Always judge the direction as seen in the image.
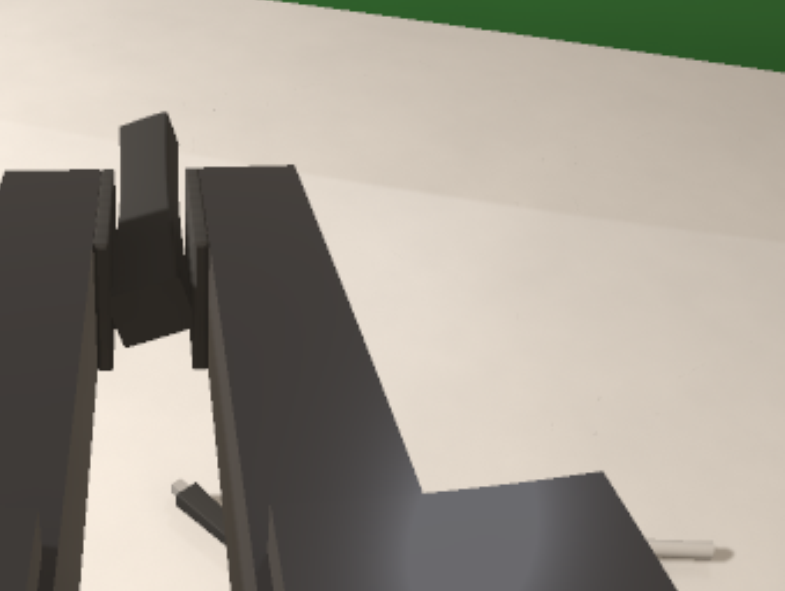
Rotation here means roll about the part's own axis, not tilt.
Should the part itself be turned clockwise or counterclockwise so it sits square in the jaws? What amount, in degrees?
Clockwise, 18°
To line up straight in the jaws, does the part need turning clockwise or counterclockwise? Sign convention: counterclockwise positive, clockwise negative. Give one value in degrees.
-18
